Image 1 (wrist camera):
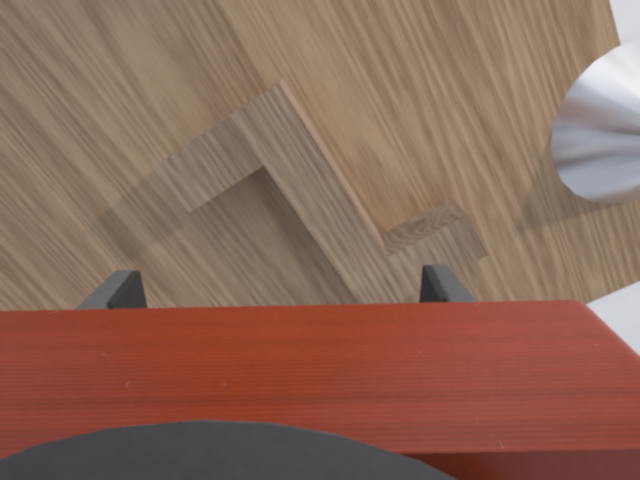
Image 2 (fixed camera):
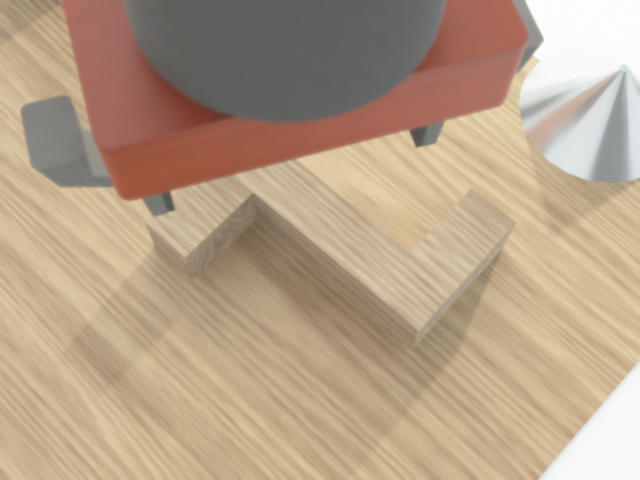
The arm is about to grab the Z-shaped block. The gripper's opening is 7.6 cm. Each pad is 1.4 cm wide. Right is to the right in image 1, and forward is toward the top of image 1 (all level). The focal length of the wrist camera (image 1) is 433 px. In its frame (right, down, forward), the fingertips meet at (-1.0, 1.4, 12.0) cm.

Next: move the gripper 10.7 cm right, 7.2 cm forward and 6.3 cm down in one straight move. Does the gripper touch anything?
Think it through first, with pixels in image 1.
Path of the gripper's tip: (282, 289) to (600, 12)
Height above the table: 7.8 cm to 1.6 cm
Nothing is in the way.
Answer: No
